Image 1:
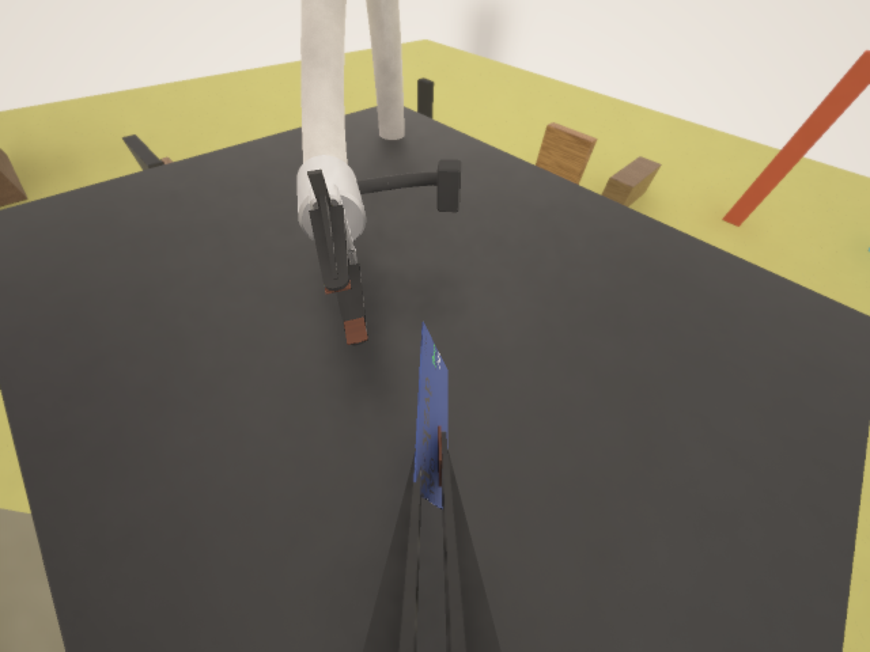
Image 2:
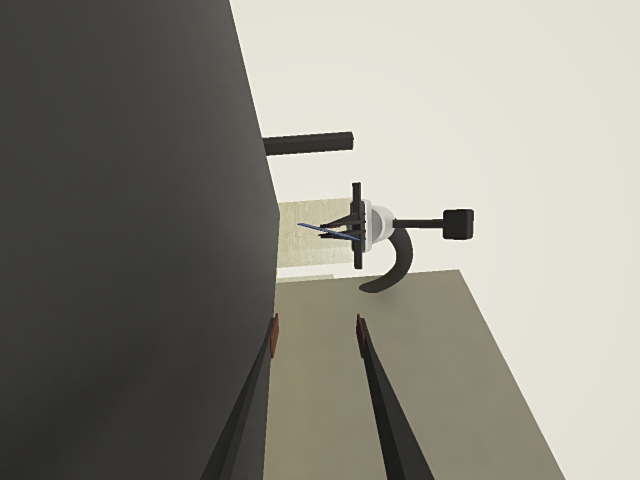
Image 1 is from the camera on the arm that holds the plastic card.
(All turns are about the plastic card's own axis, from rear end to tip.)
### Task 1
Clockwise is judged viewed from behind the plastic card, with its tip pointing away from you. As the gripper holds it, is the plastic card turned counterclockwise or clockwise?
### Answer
counterclockwise
